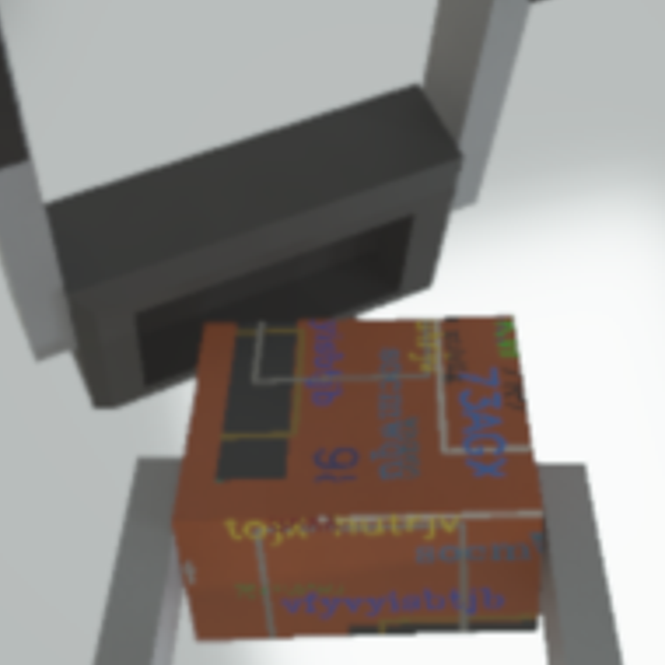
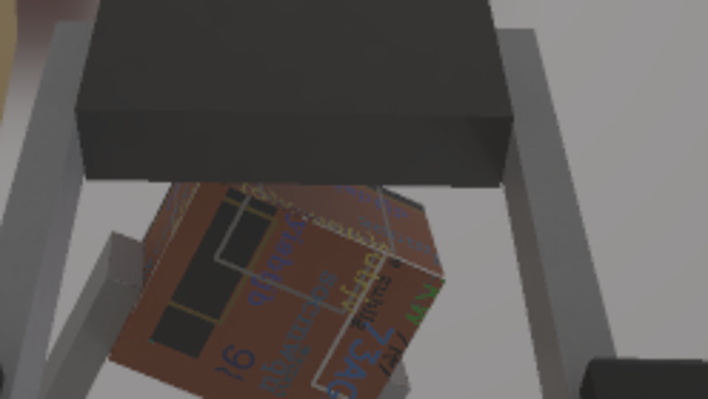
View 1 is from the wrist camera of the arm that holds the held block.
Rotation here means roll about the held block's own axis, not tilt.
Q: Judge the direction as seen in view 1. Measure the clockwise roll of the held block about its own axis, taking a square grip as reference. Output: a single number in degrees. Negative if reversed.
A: -3.5
